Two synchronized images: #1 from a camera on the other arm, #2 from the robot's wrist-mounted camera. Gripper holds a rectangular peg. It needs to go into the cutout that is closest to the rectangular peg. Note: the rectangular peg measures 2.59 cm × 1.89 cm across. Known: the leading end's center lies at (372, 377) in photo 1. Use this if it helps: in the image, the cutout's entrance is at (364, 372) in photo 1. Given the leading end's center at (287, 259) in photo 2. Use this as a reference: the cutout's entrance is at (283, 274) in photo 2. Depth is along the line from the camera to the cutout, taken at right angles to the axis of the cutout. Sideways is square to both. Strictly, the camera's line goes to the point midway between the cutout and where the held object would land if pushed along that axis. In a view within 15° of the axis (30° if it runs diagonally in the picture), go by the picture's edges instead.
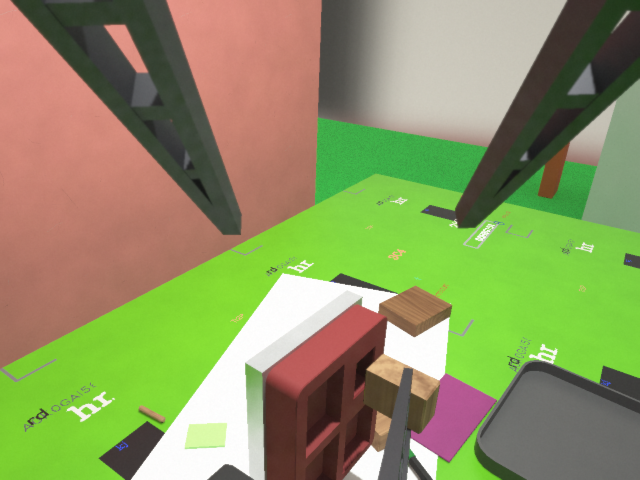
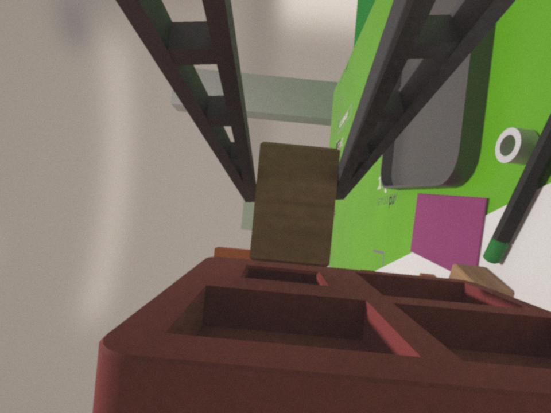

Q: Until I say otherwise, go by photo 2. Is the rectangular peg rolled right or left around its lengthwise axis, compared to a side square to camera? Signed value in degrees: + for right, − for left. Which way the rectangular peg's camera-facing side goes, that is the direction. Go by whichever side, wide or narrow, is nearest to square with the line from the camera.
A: 3
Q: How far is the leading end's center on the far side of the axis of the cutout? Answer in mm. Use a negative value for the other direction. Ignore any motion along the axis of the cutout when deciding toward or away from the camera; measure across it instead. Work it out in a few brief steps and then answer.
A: Photo 2: leading end at (287, 259), cutout at (283, 274)
Photo 1: leading end at (372, 377), cutout at (364, 372)
Let g be the gap along the axis, d the offset away from photo 2's camera, and s the offset to the right in photo 2
s ≈ 1.0 mm
In photo 2 it looks 5.3 mm out along the axis: 0.98 g + 0.21 d = 5.3
In photo 1 it looks 0.6 mm across the axis (down is positive): -0.66 d + 0.75 s = 0.6
Solving: g = 5.4 mm, d = 0.2 mm
Answer: 0.2
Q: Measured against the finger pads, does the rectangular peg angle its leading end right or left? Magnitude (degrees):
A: 7 degrees left
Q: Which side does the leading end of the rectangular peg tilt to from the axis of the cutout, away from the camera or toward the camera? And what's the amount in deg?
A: 0 degrees
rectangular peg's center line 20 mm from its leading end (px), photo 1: (401, 392)
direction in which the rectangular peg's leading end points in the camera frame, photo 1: [-0.79, -0.29, 0.53]
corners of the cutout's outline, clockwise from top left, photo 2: (248, 265), (316, 272), (324, 284), (243, 276)
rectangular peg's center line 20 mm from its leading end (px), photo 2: (293, 202)
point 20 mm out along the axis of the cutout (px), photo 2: (288, 217)
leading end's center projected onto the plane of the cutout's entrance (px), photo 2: (286, 274)
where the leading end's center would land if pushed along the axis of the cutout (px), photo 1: (364, 373)
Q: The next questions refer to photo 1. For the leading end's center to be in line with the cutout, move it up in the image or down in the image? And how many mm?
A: 0.6 mm up
